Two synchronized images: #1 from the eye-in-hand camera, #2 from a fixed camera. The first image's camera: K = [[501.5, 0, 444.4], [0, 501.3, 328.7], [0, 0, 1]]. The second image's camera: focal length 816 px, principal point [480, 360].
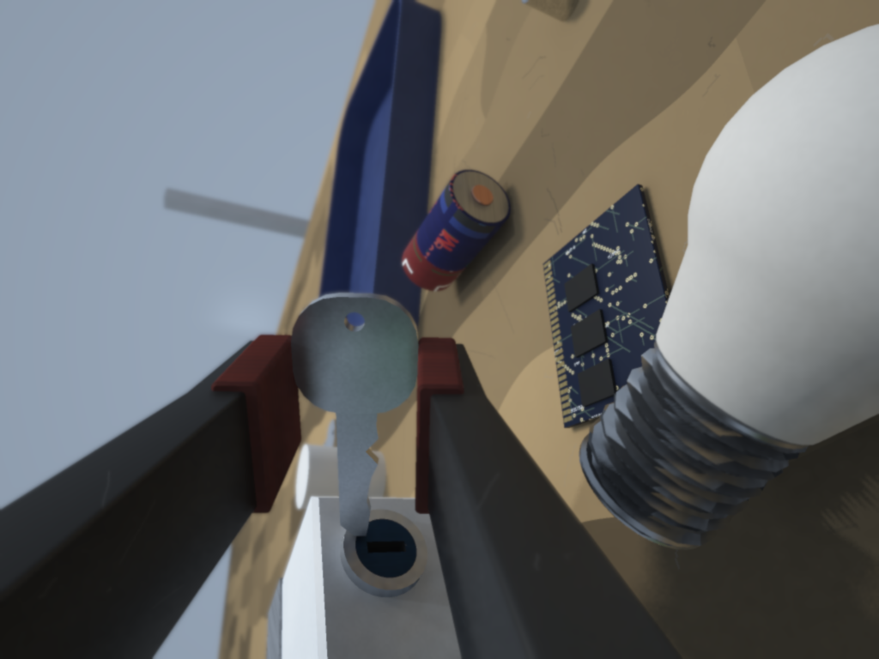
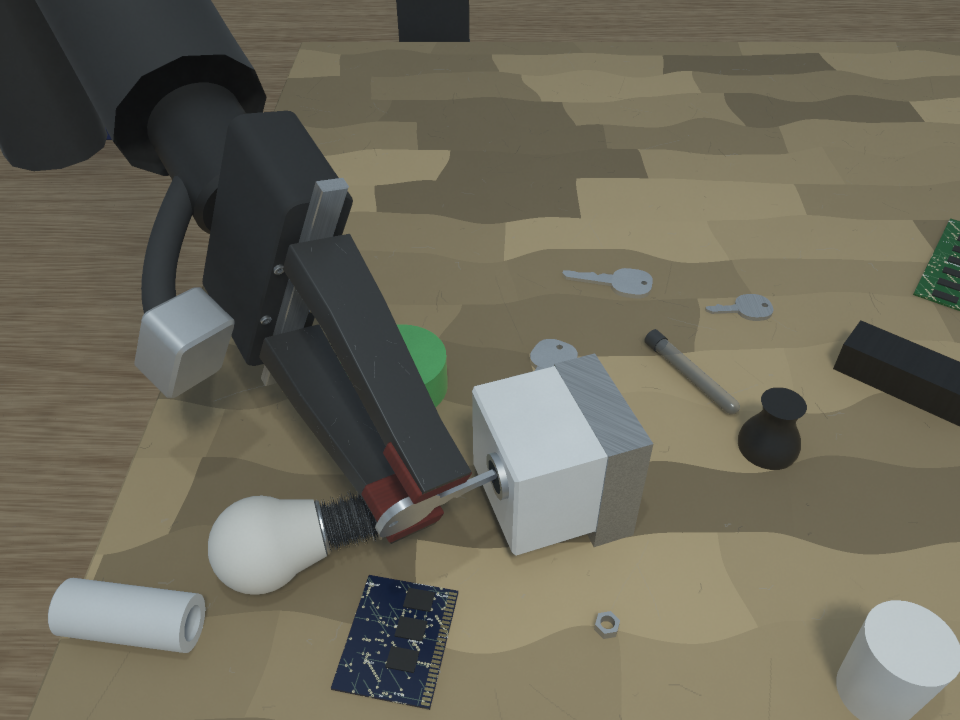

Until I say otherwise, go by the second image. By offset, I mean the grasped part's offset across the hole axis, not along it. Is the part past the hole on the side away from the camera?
No

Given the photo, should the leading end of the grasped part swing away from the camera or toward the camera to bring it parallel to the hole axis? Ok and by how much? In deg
Toward, 22°

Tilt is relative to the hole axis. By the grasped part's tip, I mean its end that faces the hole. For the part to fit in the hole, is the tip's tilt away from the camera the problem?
Yes

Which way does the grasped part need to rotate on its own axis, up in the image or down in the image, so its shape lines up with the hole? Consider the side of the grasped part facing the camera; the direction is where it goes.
Up

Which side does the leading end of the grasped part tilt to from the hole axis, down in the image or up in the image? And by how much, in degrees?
Up, 6°
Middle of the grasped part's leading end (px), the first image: [360, 532]
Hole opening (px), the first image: [386, 546]
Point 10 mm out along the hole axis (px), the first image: [399, 521]
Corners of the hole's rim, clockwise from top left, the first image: [366, 541], [404, 541], [406, 551], [367, 553]
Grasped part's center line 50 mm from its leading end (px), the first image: [355, 329]
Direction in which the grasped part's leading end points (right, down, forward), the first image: [-0.03, 0.95, 0.32]
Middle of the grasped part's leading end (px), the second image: [495, 474]
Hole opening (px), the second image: [494, 477]
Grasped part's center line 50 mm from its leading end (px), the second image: [396, 517]
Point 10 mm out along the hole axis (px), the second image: [472, 483]
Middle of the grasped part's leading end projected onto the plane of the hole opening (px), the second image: [497, 474]
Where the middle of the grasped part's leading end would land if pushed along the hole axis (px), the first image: [359, 534]
